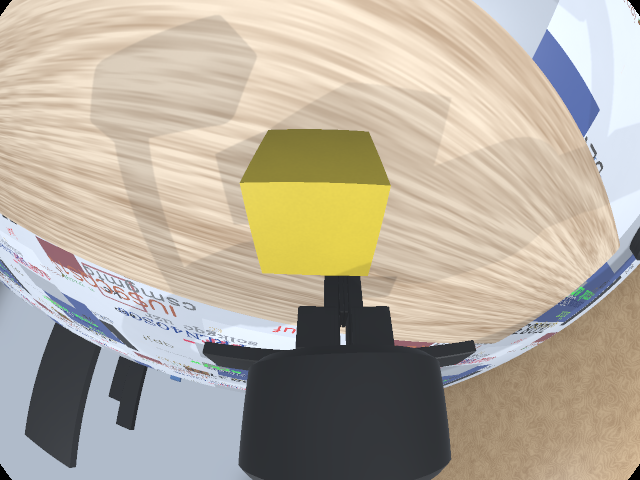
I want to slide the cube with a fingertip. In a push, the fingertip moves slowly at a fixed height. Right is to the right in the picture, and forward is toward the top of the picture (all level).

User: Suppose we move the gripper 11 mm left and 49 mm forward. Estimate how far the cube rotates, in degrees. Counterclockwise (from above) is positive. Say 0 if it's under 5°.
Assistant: 0

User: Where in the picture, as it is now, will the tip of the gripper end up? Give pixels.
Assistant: [318, 196]

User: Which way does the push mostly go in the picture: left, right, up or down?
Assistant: up

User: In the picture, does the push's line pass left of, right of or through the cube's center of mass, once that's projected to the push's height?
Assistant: Through it

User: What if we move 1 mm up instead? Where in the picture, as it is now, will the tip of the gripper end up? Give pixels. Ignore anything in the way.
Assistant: [341, 277]

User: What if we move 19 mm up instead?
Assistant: [342, 308]
